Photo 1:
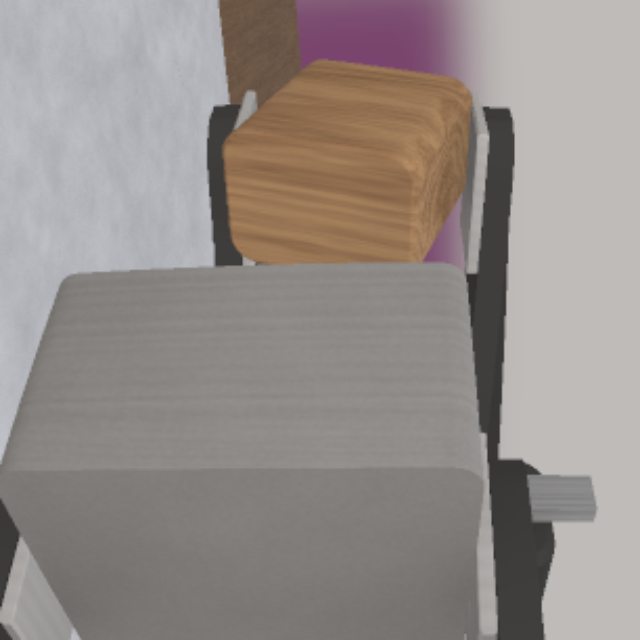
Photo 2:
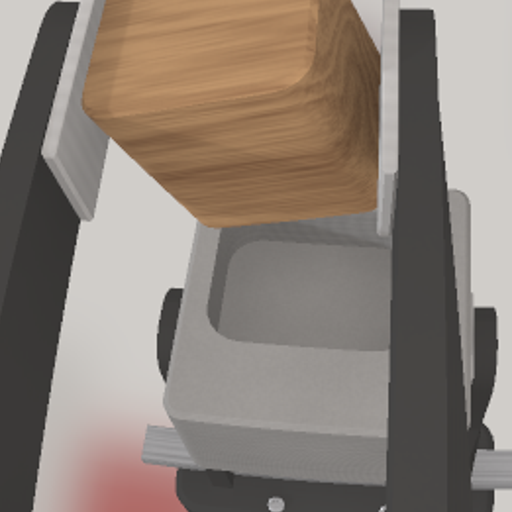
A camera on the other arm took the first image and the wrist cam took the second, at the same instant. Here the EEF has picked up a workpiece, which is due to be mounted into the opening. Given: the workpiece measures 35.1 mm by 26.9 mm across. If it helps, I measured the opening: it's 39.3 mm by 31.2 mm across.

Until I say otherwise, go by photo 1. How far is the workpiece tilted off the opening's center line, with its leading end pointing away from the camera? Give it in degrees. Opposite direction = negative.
-4
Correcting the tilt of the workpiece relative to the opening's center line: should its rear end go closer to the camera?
yes
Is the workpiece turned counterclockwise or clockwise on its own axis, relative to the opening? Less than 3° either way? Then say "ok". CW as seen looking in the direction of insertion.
ok
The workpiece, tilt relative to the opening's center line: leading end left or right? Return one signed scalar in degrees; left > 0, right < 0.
+20
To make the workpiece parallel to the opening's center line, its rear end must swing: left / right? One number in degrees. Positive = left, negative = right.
+20
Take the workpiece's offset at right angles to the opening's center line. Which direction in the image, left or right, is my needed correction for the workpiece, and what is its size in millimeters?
Left, 2 mm
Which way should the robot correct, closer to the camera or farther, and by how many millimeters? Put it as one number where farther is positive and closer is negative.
+5 mm
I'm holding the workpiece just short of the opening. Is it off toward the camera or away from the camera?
It's off toward the camera.
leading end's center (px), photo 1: x=316, y=212
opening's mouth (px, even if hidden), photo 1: x=291, y=376
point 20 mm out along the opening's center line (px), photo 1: x=299, y=288
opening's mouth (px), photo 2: x=313, y=274
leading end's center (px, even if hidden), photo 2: x=296, y=150
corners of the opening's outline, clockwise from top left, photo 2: x=225, y=201, x=417, y=213, x=412, y=353, x=201, y=337
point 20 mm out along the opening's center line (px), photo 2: x=310, y=221
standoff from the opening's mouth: 34 mm
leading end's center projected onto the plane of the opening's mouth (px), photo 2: x=303, y=250
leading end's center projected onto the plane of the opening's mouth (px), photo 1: x=304, y=351
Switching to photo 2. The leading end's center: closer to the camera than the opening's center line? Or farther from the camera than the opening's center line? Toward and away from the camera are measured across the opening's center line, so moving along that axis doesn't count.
farther
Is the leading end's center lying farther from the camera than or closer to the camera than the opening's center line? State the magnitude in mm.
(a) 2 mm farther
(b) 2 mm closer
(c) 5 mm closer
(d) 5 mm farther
d
